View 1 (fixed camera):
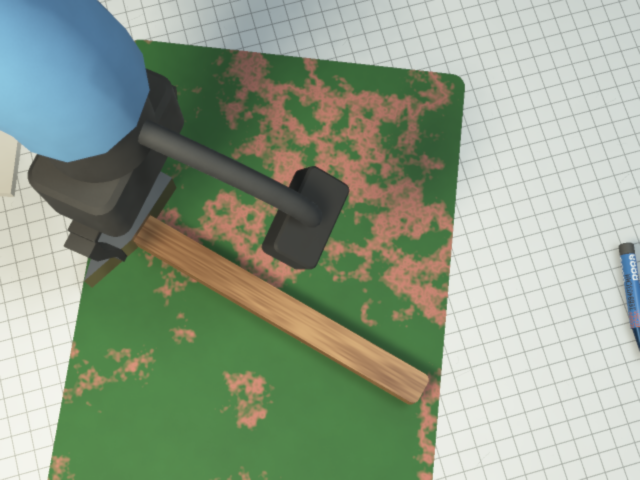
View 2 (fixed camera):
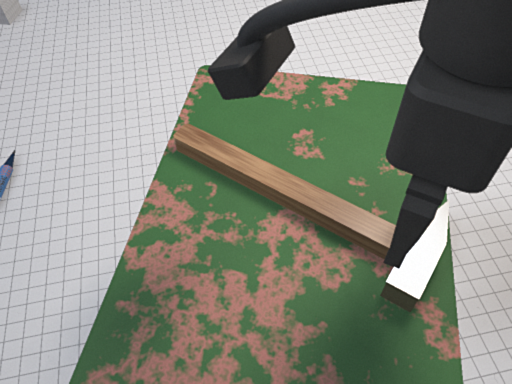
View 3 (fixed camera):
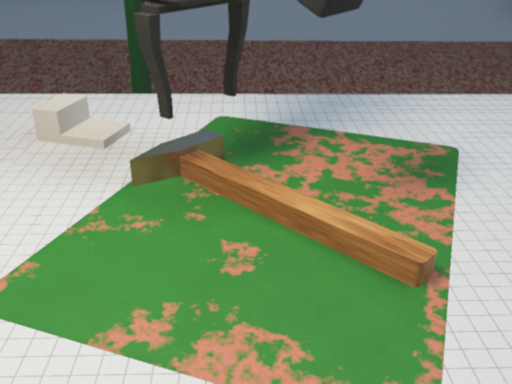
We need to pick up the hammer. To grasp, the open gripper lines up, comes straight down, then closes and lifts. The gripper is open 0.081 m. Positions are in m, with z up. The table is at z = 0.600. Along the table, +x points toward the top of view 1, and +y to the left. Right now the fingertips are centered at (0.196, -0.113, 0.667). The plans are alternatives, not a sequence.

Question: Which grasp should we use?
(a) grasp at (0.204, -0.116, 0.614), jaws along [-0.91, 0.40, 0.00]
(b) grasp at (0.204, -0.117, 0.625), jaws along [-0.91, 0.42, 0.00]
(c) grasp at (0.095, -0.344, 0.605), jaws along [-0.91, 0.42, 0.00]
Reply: (a)

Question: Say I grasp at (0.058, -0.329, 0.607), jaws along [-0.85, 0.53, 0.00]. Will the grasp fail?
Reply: Yes

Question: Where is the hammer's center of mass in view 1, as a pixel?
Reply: (151, 230)
